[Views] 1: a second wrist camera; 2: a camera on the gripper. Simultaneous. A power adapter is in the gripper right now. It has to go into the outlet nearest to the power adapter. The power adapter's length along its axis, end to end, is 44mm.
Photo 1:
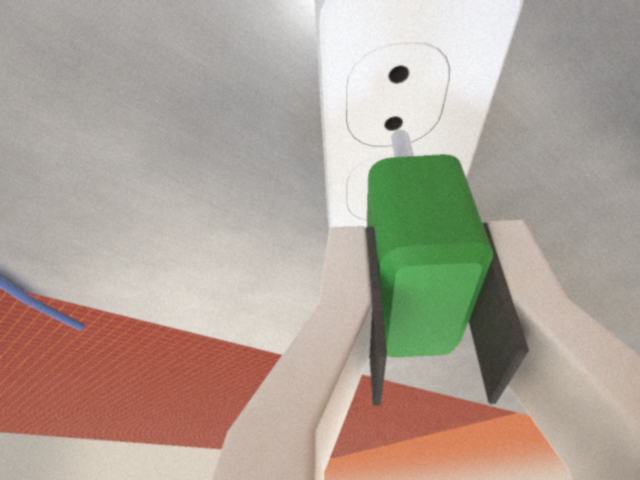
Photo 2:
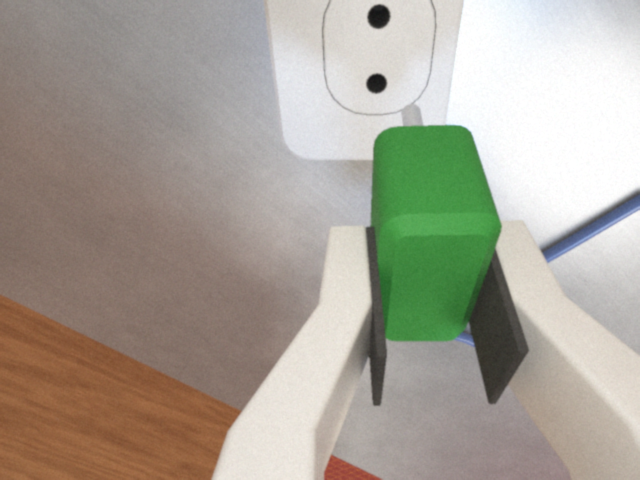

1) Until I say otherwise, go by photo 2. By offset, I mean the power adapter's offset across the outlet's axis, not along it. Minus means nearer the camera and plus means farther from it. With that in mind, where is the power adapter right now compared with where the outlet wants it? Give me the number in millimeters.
+10 mm
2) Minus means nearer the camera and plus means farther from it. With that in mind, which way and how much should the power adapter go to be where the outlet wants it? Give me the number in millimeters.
-10 mm
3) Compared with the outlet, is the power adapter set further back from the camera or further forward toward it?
Further back
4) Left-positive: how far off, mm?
-6 mm
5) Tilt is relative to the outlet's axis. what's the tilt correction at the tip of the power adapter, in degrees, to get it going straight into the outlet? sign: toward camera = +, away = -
-7°
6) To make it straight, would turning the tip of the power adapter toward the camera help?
No
